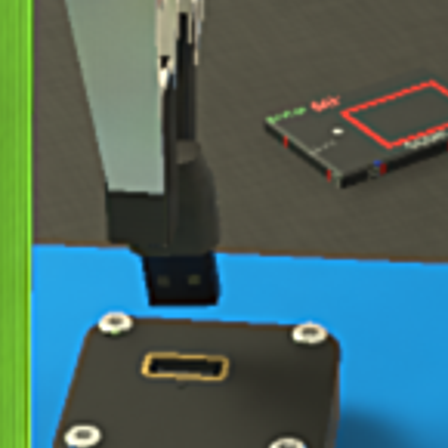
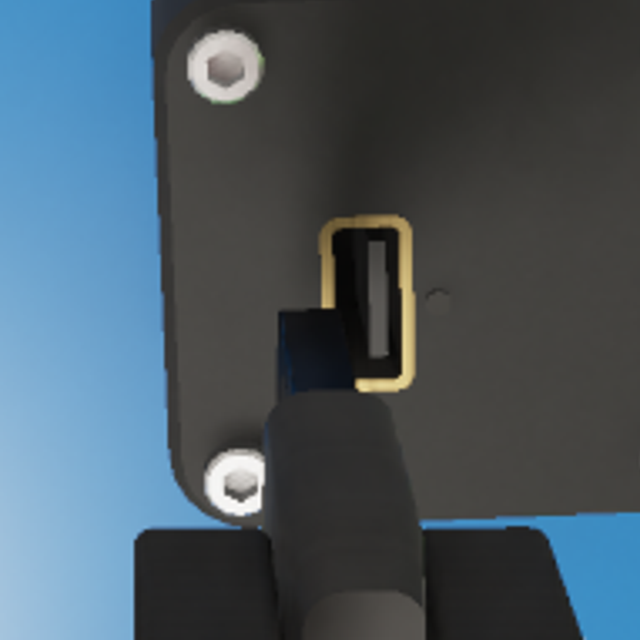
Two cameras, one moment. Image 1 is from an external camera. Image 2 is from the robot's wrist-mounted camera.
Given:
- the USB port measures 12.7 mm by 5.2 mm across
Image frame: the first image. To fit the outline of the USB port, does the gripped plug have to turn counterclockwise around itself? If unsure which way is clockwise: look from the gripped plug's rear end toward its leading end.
yes

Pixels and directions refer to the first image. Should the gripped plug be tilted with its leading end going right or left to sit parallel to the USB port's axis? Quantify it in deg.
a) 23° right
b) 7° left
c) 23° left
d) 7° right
b

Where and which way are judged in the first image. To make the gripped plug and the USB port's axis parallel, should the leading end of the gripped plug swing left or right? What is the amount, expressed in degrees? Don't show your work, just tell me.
left, 7°

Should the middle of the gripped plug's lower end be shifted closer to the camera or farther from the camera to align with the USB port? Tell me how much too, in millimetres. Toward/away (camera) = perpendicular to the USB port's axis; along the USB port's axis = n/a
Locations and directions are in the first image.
closer, 6 mm

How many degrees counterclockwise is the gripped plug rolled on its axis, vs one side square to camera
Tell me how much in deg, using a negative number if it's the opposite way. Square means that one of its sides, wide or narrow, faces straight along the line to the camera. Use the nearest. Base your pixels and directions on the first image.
-16
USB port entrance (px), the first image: (185, 366)
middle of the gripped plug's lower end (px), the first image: (185, 300)
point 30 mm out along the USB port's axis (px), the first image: (182, 217)
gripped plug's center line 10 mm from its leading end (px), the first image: (177, 252)
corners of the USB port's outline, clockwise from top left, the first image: (151, 356), (224, 360), (220, 377), (146, 373)
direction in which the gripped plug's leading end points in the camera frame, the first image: [0.21, 0.77, 0.60]
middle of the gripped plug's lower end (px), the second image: (306, 378)
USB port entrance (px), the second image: (367, 304)
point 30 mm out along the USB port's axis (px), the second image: (422, 522)
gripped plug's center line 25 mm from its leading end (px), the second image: (352, 625)
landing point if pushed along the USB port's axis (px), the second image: (295, 315)
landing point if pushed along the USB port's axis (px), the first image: (186, 348)
